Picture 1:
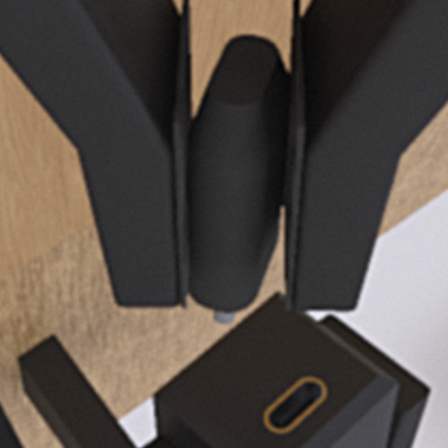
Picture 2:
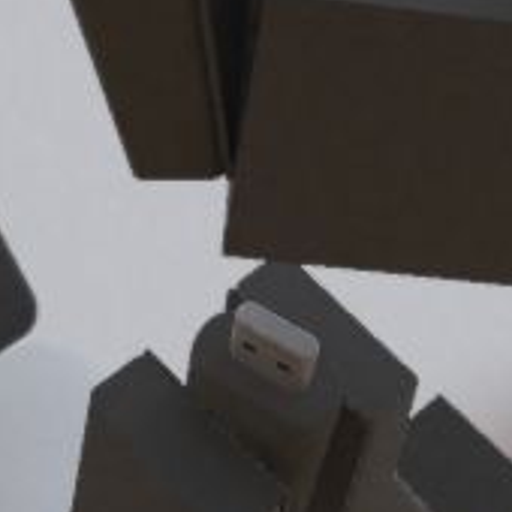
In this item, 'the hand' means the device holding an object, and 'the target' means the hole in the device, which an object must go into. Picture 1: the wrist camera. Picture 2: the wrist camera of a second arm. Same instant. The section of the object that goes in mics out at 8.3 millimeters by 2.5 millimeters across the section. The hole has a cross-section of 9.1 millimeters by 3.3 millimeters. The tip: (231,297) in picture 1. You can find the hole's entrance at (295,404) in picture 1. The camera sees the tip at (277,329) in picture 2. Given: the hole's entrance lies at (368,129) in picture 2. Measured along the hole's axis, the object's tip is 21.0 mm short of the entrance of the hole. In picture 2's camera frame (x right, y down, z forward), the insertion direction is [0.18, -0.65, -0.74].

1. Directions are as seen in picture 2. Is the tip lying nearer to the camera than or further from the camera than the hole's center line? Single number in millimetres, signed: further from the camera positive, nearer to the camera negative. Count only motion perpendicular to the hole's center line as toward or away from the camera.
-7.9
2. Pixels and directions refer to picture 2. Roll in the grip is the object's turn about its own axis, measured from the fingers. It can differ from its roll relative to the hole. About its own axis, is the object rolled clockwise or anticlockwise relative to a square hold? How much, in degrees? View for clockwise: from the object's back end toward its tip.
17° clockwise
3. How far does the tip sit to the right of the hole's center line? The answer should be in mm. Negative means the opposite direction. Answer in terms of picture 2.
-3.4
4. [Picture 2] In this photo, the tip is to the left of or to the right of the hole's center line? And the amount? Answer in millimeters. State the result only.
3.4 mm left
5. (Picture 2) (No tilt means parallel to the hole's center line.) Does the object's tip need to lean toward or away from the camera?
It needs to lean away from the camera.
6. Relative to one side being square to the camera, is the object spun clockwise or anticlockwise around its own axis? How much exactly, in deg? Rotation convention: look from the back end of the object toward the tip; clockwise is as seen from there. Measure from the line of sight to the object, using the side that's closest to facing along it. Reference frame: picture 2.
18° anticlockwise
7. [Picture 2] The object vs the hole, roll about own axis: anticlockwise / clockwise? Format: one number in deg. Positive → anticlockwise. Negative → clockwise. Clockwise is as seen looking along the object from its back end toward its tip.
27
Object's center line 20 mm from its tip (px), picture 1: (237,187)
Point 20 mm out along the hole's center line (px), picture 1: (302,314)
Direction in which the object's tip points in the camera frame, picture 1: [-0.02, 0.62, 0.78]
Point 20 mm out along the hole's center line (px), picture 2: (333,261)
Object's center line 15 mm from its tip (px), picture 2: (259,404)
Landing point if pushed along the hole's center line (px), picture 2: (309,193)
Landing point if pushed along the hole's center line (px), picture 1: (231,393)
